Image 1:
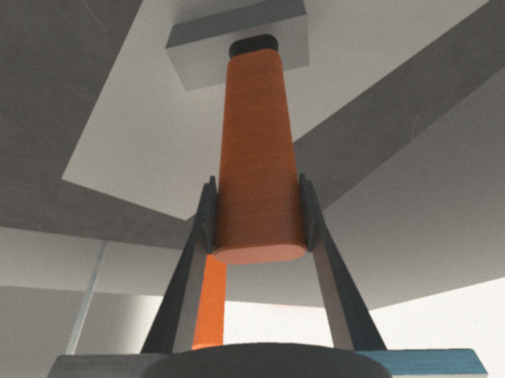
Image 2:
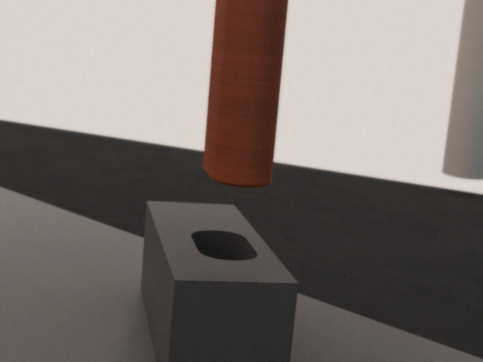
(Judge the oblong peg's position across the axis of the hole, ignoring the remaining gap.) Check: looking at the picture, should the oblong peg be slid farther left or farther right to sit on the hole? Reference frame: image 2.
Farther left

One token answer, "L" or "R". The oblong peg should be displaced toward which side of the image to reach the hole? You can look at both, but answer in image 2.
L

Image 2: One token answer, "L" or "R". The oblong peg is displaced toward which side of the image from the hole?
R
